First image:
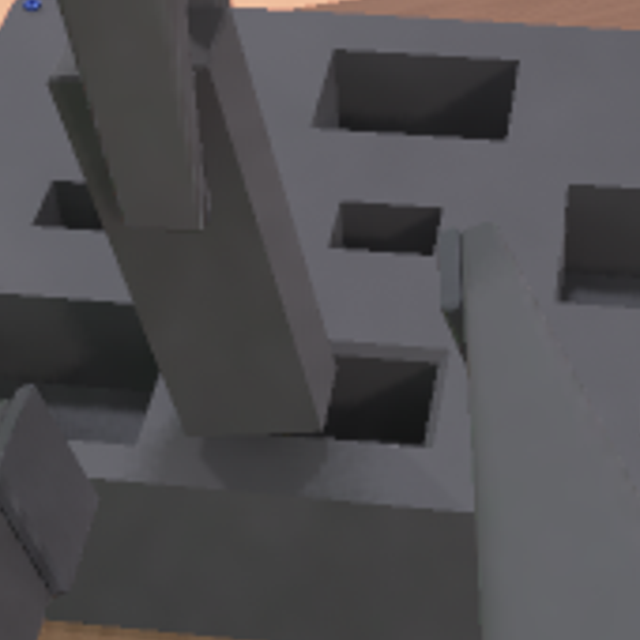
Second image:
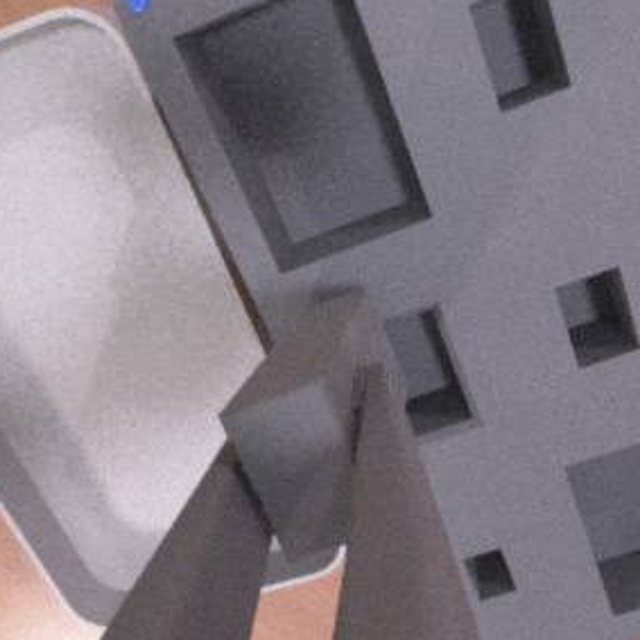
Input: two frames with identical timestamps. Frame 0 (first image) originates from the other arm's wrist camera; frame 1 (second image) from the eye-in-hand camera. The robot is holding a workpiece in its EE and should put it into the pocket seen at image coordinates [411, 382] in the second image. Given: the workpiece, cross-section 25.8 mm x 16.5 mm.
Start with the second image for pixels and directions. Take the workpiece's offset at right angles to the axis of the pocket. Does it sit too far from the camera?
No.

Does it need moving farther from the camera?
Yes.

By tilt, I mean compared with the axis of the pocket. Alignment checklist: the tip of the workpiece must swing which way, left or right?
left

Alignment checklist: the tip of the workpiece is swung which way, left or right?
right

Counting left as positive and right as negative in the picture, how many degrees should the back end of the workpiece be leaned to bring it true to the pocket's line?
-3°

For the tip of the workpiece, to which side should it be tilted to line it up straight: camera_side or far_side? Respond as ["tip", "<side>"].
["tip", "camera_side"]

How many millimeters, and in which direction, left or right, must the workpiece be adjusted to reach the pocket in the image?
13.9 mm, right

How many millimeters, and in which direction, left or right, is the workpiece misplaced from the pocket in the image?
13.9 mm, left

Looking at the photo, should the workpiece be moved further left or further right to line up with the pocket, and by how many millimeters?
Further right, 13.9 mm
